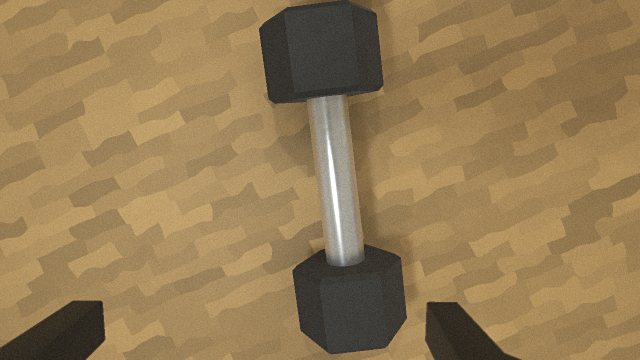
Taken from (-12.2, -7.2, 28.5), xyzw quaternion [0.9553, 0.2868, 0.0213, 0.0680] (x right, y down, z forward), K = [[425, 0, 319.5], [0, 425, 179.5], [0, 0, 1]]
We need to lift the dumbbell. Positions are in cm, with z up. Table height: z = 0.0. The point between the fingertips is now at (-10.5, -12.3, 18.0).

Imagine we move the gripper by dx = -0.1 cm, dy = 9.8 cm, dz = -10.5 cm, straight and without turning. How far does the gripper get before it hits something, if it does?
All the way

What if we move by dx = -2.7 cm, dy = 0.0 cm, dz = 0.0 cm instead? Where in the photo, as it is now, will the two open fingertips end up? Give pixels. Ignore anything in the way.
(12, 267) and (341, 268)

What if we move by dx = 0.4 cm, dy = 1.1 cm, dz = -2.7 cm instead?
(173, 259) and (433, 260)

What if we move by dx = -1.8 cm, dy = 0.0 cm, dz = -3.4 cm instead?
(107, 246) and (357, 247)

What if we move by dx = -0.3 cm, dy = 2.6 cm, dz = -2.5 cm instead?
(176, 213) and (446, 214)

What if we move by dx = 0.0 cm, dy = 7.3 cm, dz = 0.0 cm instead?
(254, 80) and (602, 82)

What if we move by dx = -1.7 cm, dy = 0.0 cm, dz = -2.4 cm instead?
(95, 258) and (363, 259)

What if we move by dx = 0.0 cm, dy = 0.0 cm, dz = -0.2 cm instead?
(107, 317) and (424, 318)
